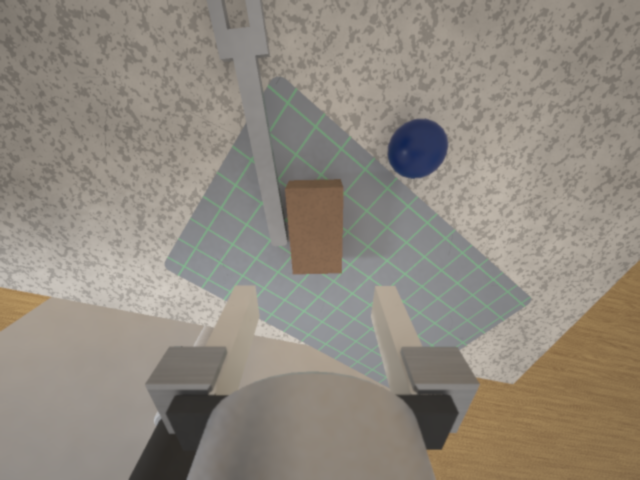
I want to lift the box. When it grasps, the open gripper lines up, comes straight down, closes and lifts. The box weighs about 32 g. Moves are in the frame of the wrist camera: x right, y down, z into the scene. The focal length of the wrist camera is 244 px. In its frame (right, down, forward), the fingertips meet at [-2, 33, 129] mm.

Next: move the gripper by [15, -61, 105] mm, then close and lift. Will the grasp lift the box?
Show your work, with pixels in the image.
Open fingertips: [301, 210] and [364, 210]
Their height above the table: 8 mm
Way in: a finger hits the box at [288, 229].
Answer: No

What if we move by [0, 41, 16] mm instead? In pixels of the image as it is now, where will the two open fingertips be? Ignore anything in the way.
[264, 364] and [367, 364]

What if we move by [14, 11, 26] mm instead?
[290, 308] and [385, 308]

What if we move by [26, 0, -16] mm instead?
[304, 309] and [435, 309]

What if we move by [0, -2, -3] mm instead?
[256, 298] and [374, 298]
